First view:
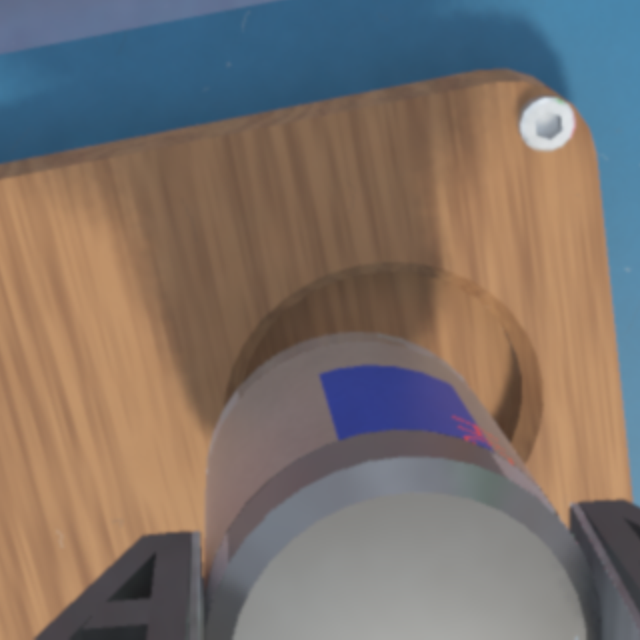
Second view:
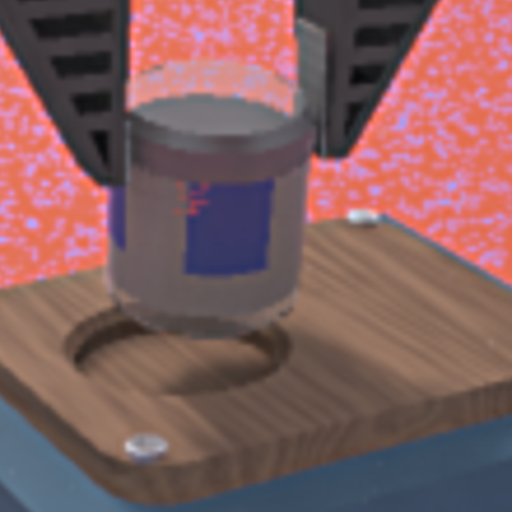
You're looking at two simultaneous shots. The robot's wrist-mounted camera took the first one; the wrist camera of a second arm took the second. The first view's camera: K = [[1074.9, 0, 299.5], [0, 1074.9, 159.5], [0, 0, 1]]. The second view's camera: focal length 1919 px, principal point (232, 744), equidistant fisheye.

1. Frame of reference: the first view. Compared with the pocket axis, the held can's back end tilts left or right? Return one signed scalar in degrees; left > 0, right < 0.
-2
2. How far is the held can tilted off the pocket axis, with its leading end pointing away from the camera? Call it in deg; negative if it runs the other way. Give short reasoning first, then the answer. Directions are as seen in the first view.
If it were straight, the held can would be seen about 33° from end-on
It's seen about 25° from end-on
Its back end leans 33 - 25 = 8° towards the camera, so its leading end points away from the camera
Answer: 8
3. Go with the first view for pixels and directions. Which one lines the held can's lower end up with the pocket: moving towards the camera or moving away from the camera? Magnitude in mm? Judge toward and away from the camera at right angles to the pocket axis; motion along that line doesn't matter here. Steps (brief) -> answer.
The first view: leading end at (350, 466), pocket at (385, 412)
The second view: leading end at (201, 294), pocket at (177, 344)
Let g be the gap along the axis, d the offset away from the first view's camera, and s the offset to the right in the first view
s ≈ -5.4 mm
In the first view it looks 4.5 mm out along the axis: 0.51 g + 0.86 d + 0.03 s = 4.5
In the second view it looks 8.5 mm out along the axis: 0.91 g + 0.35 d - 0.23 s = 8.5
Solving: g = 7.6 mm, d = 0.9 mm
Answer: 0.9 mm towards
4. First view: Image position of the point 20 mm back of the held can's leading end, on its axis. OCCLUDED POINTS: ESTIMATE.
(377, 555)
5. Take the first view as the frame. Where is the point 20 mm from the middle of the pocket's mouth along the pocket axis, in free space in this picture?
(415, 512)
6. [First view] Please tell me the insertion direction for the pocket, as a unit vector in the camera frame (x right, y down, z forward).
[-0.08, -0.28, 0.96]
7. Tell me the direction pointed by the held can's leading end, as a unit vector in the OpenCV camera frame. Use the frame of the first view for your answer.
[-0.08, -0.14, 0.99]
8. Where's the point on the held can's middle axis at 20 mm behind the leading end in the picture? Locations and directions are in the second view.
(208, 189)
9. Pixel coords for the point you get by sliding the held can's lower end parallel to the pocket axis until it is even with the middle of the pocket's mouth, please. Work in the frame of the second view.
(201, 335)
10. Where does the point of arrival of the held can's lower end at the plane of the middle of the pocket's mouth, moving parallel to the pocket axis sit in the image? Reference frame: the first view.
(342, 430)
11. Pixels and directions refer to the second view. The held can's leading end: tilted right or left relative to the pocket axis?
left
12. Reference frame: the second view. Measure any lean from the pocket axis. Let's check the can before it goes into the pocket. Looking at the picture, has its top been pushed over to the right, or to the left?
Right
